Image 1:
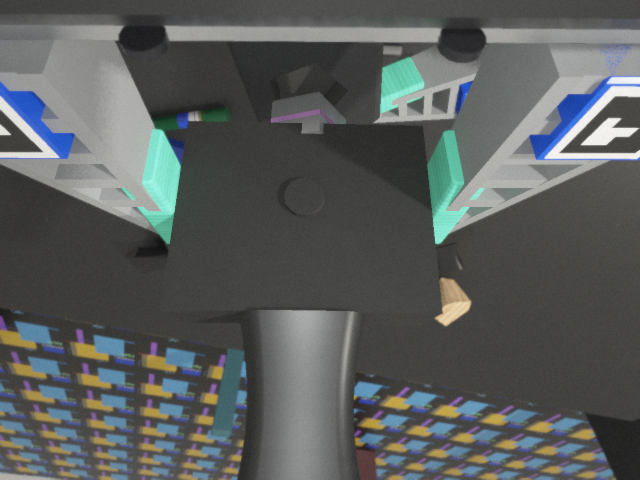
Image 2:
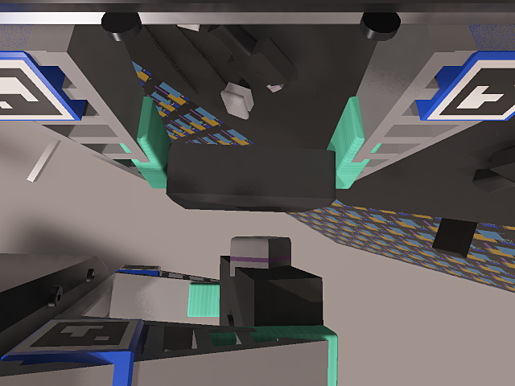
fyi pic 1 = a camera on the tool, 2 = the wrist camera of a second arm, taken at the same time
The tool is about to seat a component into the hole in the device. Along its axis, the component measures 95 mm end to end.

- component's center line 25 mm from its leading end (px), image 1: [304, 198]

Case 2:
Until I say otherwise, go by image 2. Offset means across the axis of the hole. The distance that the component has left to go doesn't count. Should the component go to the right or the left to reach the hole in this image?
The right
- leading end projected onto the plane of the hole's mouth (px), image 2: [259, 208]
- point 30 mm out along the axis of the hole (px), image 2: [264, 298]
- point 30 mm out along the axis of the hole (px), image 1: [308, 184]
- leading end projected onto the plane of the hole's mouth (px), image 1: [306, 88]

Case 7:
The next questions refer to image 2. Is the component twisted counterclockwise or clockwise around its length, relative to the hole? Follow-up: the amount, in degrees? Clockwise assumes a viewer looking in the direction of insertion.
8° clockwise

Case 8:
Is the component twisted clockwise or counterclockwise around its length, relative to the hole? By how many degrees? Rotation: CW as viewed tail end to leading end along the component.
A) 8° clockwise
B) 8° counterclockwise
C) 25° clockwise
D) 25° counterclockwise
A
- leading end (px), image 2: [258, 237]
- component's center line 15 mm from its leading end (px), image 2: [258, 282]
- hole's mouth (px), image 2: [266, 208]

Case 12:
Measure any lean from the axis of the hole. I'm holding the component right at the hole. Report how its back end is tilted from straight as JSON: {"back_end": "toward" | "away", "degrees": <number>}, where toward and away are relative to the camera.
{"back_end": "away", "degrees": 2}
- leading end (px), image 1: [306, 116]
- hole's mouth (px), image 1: [307, 94]
